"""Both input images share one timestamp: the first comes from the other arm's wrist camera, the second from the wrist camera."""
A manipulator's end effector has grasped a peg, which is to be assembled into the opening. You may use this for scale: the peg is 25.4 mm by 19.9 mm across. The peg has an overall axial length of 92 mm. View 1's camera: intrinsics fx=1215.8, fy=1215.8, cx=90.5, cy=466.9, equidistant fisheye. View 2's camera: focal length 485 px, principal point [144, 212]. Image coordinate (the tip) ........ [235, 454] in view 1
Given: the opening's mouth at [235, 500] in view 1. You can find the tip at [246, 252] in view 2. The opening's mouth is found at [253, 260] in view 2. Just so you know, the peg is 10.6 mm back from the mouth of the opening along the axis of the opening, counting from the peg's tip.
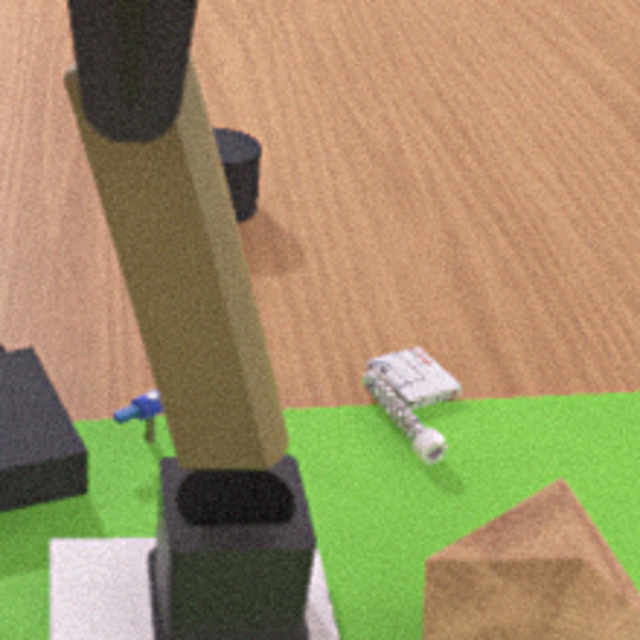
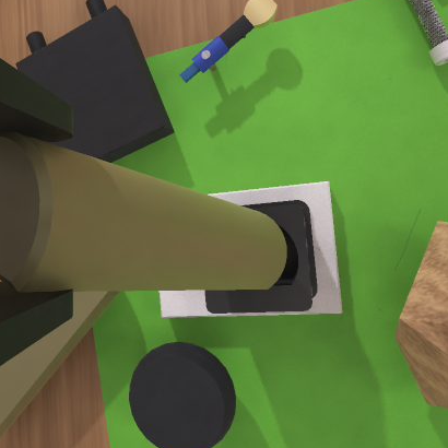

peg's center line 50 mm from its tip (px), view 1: [180, 251]
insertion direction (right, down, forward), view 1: [0.00, 0.77, 0.63]
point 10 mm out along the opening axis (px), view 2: [249, 263]
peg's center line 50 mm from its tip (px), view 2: [151, 238]
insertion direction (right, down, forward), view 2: [0.32, 0.00, 0.95]
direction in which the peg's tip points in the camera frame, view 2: [0.57, 0.13, 0.81]
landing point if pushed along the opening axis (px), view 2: [250, 249]
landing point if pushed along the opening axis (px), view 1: [231, 491]
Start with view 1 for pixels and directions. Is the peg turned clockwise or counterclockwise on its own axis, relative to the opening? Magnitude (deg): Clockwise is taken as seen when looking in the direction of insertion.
clockwise, 25.5°
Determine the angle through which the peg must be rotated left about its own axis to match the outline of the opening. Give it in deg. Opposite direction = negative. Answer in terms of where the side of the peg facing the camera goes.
-25.5
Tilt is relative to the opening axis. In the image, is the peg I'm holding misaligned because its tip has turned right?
Yes
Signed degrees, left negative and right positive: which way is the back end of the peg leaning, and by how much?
-17.1°
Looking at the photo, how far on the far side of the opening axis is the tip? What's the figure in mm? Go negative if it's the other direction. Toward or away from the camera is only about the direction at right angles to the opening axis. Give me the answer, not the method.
3
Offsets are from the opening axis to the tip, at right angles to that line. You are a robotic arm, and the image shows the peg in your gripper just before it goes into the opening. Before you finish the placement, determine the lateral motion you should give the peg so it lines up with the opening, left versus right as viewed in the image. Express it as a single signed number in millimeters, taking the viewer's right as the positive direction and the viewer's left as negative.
+1 mm
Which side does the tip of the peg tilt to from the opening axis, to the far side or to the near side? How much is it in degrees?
near side, 6.1°
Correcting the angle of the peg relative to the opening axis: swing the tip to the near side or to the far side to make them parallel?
far side
